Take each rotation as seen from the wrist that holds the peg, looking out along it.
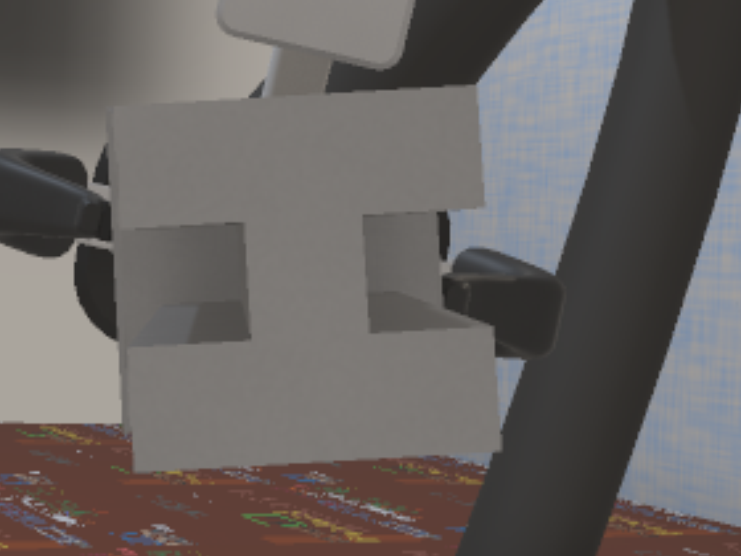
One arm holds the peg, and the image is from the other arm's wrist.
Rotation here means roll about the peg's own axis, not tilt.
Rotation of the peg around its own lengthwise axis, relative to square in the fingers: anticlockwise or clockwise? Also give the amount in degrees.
clockwise, 16°
